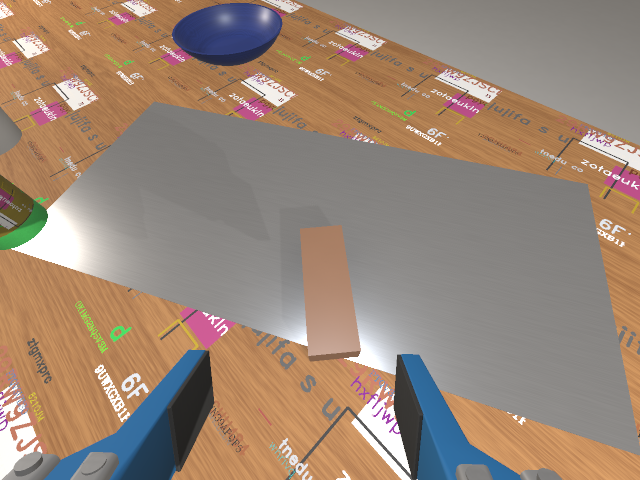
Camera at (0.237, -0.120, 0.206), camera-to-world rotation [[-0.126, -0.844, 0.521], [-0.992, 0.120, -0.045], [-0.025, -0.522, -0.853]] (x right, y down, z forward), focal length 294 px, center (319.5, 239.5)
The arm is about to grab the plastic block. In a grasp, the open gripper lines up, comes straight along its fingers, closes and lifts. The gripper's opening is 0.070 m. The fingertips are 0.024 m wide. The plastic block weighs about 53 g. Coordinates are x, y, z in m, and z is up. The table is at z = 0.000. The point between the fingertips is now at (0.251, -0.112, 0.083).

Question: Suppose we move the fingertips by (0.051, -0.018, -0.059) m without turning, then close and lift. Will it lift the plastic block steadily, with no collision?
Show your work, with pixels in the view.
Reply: Open fingertips: (276, 299) and (385, 301)
Their height above the table: 0.024 m
Way in: clear.
The fingers overlap it by 0.006 m from their tips.
Width at the pads: 0.032 m
Once gripped, the pads press on it about 10° from head-on.
Weight: about 53 g
Center of mass: (326, 288)
The pads can hold that.
Answer: Yes
